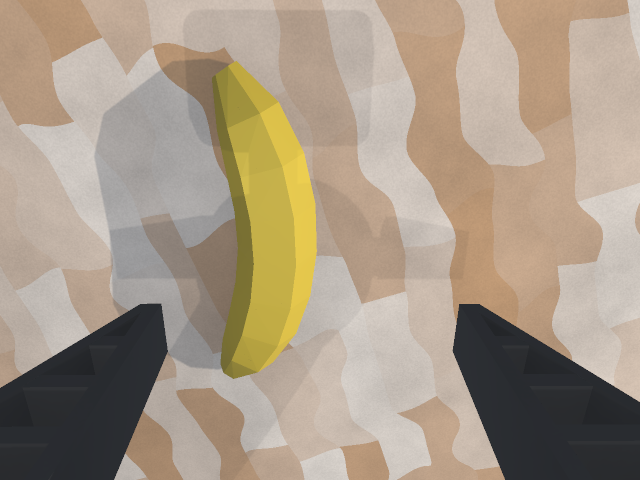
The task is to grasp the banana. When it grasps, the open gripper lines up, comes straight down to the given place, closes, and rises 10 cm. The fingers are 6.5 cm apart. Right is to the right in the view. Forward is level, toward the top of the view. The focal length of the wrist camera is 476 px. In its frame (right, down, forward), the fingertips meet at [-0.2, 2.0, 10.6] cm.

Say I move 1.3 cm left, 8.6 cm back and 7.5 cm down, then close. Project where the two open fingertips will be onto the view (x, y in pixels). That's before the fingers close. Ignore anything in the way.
[207, 398] and [356, 398]

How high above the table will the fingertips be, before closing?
1.7 cm

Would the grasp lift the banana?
No.

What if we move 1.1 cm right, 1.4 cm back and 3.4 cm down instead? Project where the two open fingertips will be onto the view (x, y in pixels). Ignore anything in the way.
[240, 302] and [456, 303]

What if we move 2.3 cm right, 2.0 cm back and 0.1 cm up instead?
[271, 399] and [542, 398]

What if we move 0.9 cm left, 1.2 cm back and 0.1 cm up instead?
[129, 376] and [411, 376]

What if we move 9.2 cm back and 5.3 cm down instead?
[231, 448] and [393, 447]

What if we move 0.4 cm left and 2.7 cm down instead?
[179, 272] and [414, 272]

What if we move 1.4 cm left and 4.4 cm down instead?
[160, 248] and [371, 248]

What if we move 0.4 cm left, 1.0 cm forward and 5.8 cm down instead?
[200, 202] and [399, 203]
